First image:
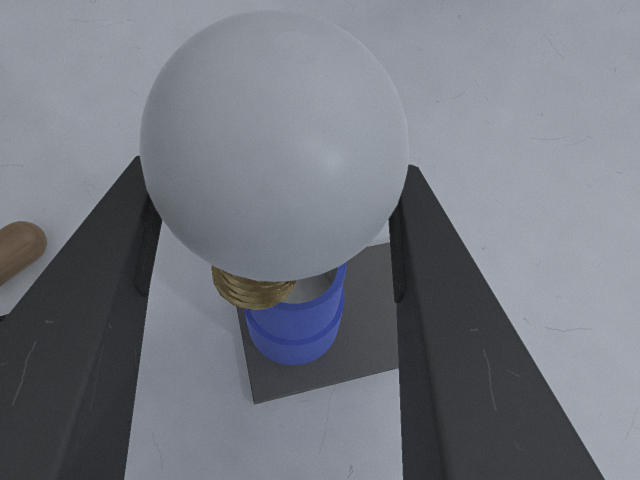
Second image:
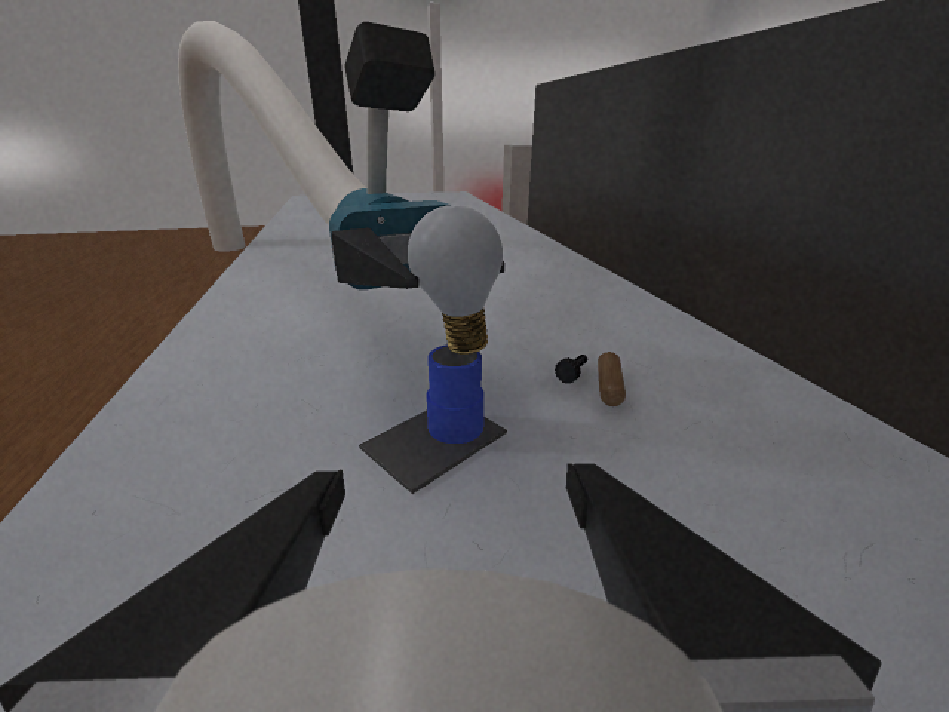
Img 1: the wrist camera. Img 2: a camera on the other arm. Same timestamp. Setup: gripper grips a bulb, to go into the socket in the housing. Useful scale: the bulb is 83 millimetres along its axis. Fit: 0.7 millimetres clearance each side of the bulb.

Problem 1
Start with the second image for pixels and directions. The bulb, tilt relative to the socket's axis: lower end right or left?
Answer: Right
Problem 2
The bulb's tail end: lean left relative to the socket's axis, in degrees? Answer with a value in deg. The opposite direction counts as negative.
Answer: 7
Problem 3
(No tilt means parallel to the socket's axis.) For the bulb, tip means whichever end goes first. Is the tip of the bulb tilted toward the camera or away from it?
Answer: away
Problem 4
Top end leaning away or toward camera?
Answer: toward
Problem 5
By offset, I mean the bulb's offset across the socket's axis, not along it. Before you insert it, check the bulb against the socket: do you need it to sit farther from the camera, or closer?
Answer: Closer
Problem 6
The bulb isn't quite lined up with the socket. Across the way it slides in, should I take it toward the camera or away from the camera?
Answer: toward
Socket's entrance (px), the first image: (294, 262)
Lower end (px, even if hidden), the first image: (254, 271)
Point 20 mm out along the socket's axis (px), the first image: (294, 230)
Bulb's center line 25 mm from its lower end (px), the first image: (262, 230)
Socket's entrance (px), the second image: (454, 355)
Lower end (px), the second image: (468, 344)
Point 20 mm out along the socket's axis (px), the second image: (454, 325)
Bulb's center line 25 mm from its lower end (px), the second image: (462, 308)
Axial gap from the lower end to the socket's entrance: 2.7 mm
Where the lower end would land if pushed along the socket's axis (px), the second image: (467, 348)
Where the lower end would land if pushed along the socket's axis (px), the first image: (255, 275)
